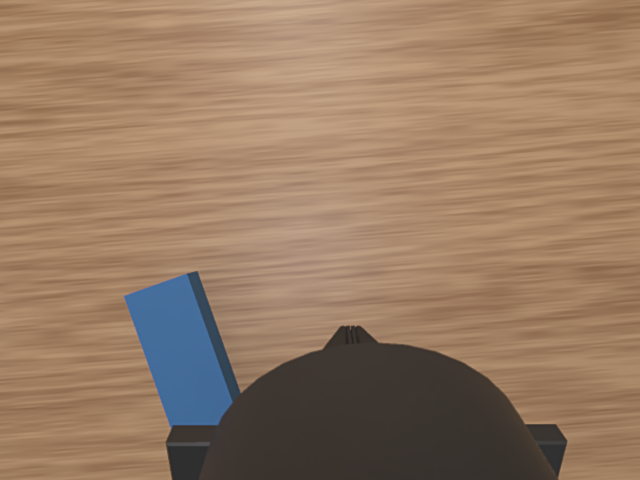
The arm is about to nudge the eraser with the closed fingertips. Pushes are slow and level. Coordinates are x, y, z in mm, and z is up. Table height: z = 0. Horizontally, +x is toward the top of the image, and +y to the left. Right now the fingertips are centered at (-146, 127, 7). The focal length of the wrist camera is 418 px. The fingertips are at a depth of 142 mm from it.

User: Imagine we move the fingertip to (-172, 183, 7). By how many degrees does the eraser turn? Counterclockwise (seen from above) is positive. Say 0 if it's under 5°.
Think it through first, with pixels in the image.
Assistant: The push goes from (350, 336) to (183, 410).
In the image, it goes mostly left.
The center of mass is at (188, 358).
The push's line passes below the center of mass.
Pushing left, below the center of mass, turns it clockwise.
Answer: -41
